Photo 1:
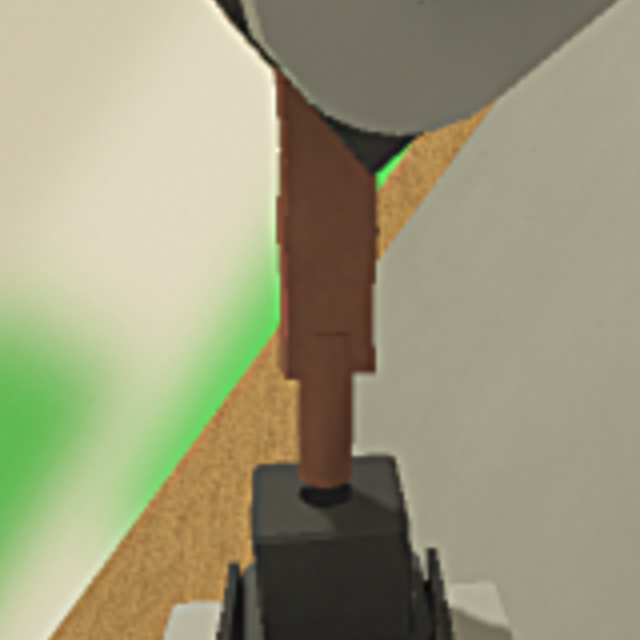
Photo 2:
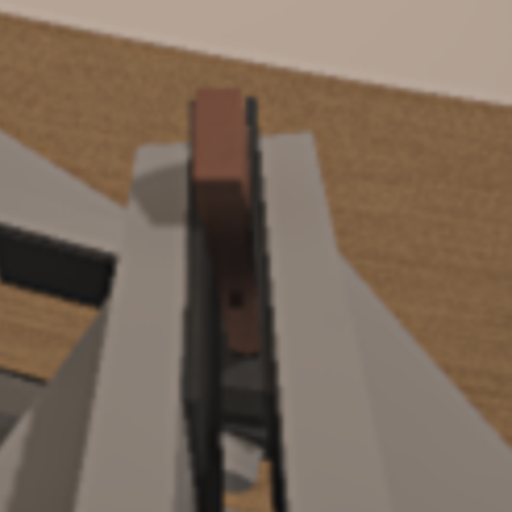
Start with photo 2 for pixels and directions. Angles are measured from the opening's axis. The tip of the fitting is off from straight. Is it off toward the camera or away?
away

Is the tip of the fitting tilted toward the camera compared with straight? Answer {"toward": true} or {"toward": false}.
{"toward": false}

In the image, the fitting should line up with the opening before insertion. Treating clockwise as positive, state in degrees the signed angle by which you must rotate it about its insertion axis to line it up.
+9.3°

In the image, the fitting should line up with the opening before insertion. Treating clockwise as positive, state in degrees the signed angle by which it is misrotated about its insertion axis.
-9.3°
